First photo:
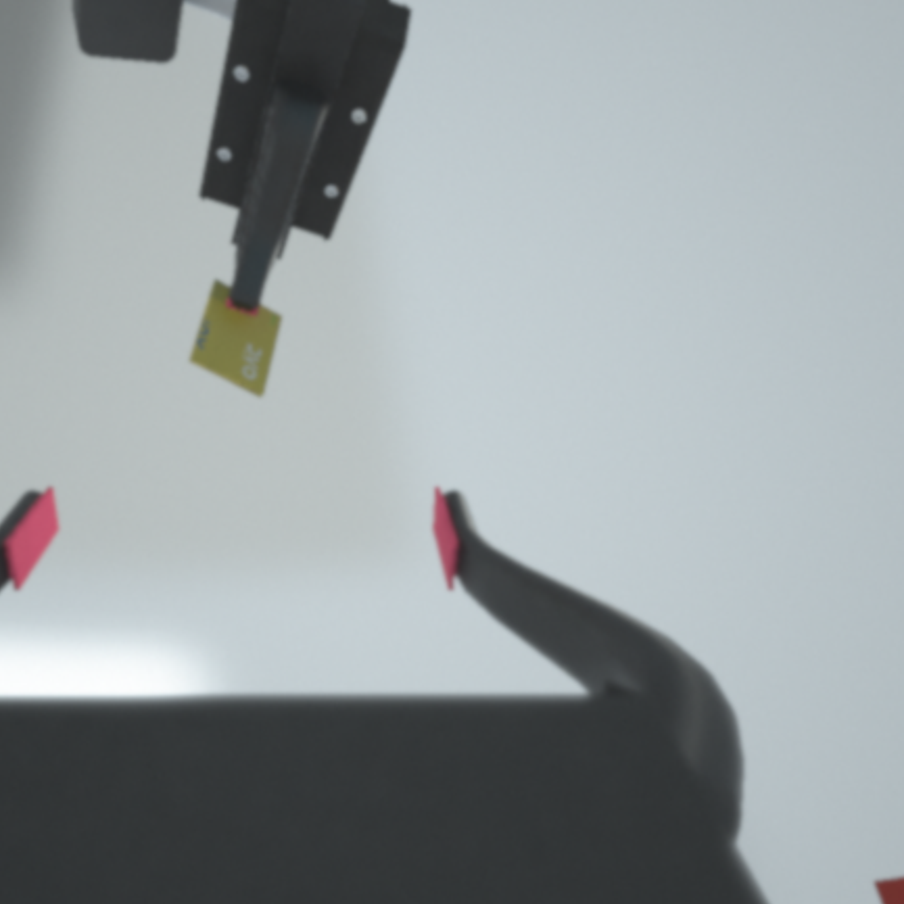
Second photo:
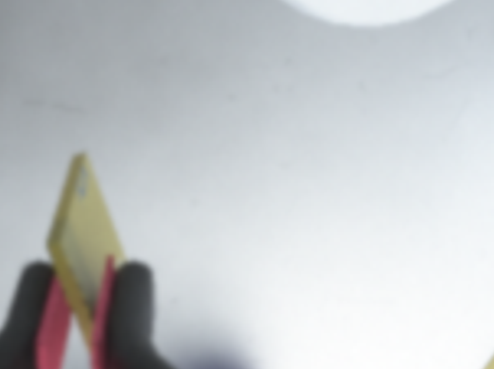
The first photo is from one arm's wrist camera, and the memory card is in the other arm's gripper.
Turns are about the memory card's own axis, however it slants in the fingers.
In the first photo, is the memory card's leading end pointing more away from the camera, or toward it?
toward

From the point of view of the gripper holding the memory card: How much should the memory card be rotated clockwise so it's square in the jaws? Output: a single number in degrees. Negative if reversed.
17

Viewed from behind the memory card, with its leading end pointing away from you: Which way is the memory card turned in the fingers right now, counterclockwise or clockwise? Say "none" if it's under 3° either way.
counterclockwise

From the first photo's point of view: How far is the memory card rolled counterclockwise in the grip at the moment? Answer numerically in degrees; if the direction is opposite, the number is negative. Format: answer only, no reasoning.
-17
